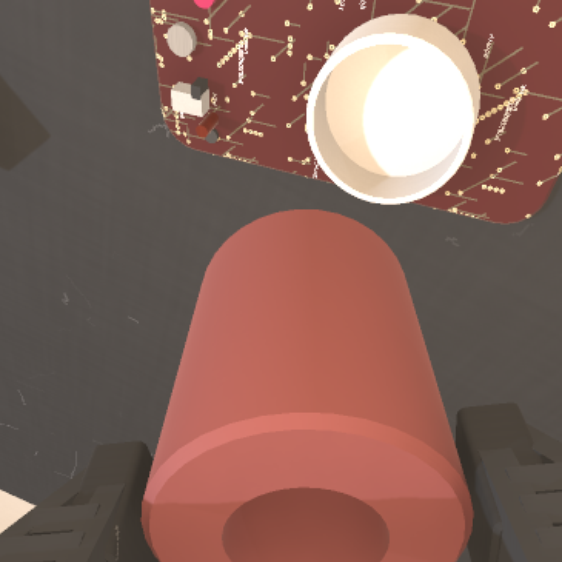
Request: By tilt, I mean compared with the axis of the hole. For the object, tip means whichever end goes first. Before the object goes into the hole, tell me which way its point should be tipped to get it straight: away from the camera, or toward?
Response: Toward
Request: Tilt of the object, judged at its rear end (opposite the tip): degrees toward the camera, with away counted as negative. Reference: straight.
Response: 17°
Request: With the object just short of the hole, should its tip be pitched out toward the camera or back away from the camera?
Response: Out toward the camera
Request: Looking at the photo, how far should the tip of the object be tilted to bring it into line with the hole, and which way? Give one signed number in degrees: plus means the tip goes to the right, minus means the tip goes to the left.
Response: 13°
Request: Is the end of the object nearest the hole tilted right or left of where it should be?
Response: left
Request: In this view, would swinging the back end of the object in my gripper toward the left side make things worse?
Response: No
